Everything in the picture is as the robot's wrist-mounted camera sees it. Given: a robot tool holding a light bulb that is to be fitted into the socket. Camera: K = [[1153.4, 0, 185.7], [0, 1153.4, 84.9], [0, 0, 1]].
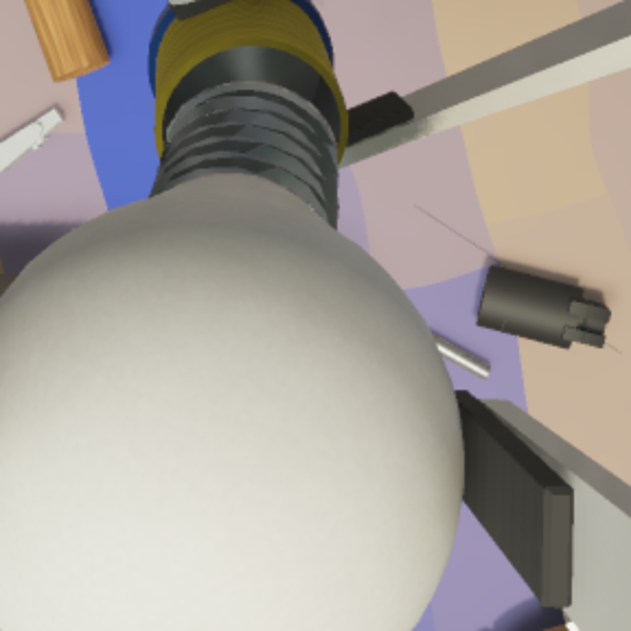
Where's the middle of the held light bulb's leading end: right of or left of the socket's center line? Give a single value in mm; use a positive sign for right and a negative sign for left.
0

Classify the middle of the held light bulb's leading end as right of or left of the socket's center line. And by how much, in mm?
0 mm

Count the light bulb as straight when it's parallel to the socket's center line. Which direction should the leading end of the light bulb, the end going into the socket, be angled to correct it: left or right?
left

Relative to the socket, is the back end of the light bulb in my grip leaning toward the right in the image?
No

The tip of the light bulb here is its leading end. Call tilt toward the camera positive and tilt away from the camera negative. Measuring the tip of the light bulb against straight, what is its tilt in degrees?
+6.2°

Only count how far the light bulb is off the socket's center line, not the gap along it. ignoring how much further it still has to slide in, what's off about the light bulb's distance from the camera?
it's too far

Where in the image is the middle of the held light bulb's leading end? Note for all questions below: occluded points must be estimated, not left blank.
[251, 154]

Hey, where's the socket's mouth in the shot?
[251, 130]

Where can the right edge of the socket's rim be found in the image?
[340, 116]

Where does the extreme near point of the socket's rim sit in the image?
[238, 47]

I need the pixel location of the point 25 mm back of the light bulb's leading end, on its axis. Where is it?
[235, 257]

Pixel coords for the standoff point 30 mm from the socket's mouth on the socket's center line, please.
[266, 223]

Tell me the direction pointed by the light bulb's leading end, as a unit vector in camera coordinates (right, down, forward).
[0.14, -0.47, 0.87]

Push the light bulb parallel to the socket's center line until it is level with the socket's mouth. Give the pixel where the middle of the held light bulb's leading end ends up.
[249, 137]

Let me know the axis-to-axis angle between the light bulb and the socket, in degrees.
11.3

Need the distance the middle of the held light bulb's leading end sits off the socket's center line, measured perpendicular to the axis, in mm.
1
